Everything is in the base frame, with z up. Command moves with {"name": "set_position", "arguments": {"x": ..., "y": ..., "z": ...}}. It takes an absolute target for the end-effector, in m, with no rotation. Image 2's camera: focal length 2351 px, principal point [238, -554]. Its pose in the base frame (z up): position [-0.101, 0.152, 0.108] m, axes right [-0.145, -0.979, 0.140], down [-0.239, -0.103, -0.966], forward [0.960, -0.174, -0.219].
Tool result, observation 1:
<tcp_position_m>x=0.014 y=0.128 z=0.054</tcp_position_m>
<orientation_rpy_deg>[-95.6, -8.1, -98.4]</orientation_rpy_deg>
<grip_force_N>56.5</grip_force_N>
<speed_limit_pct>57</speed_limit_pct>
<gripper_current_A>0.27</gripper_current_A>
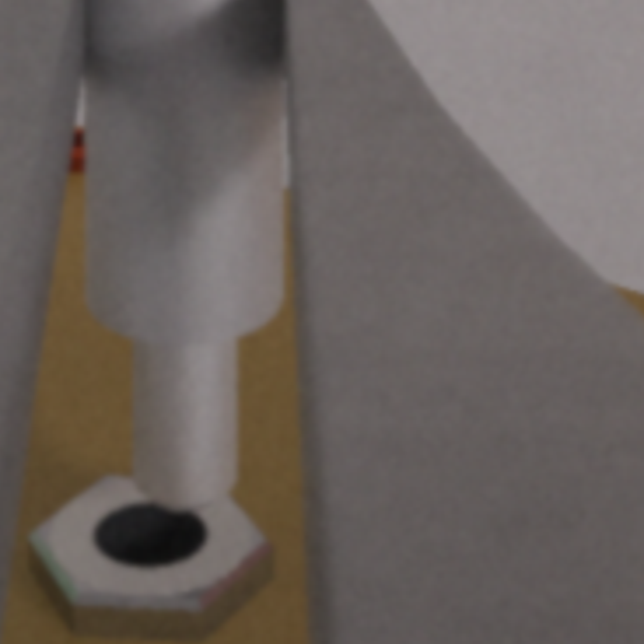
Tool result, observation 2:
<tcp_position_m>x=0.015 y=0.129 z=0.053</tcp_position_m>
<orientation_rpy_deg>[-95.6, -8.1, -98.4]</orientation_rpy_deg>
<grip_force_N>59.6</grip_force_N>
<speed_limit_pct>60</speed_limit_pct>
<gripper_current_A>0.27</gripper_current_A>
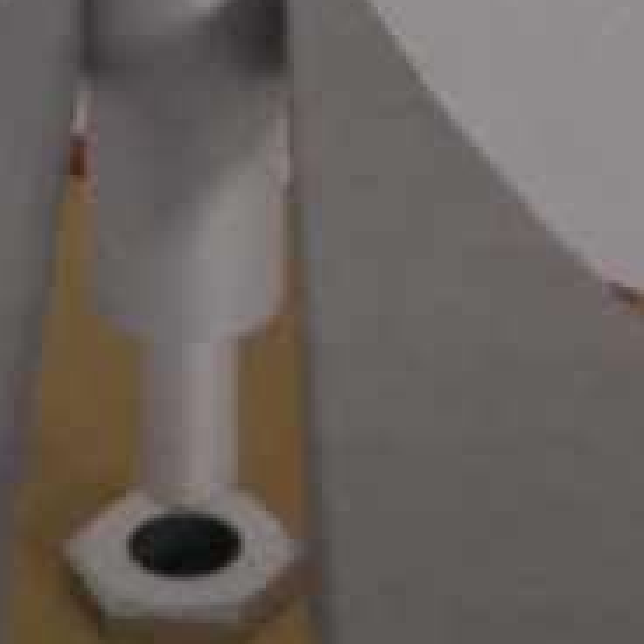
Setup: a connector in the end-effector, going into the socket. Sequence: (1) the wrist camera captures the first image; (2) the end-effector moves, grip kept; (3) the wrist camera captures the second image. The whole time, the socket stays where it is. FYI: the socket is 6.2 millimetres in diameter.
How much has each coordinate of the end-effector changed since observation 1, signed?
x=0.001 y=0.001 z=-0.001

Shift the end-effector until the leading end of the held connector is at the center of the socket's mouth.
{"name": "set_position", "arguments": {"x": 0.015, "y": 0.129, "z": 0.050}}
